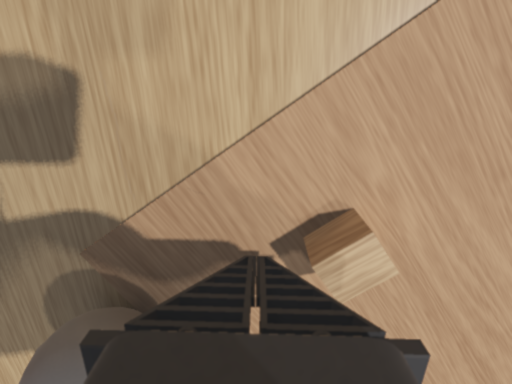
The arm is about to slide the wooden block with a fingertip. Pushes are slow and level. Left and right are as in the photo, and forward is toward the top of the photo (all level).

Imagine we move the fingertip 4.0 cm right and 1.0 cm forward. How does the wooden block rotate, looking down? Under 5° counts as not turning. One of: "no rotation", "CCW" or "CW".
CW
